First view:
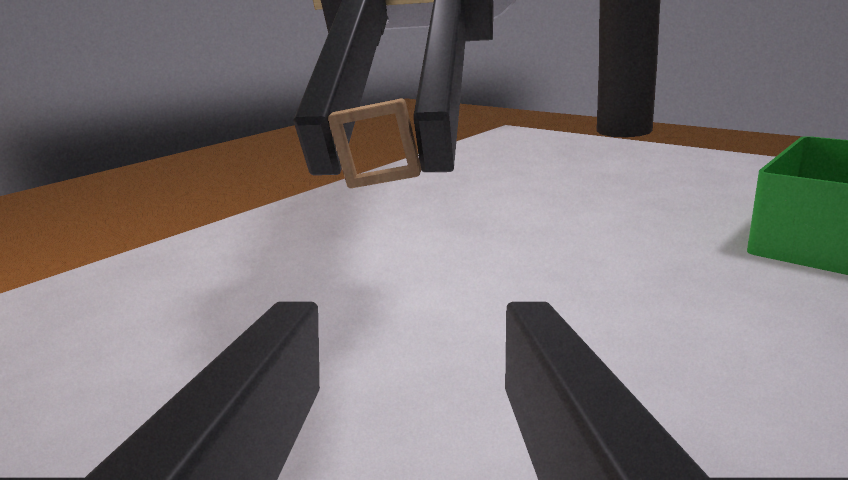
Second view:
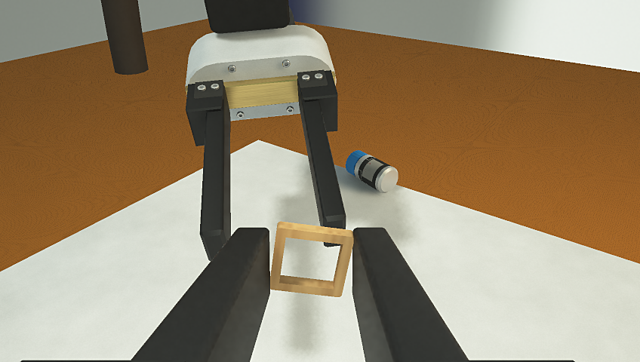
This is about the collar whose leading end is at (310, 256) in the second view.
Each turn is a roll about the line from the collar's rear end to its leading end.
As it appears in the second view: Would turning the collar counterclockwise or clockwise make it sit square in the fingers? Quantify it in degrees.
9° counterclockwise
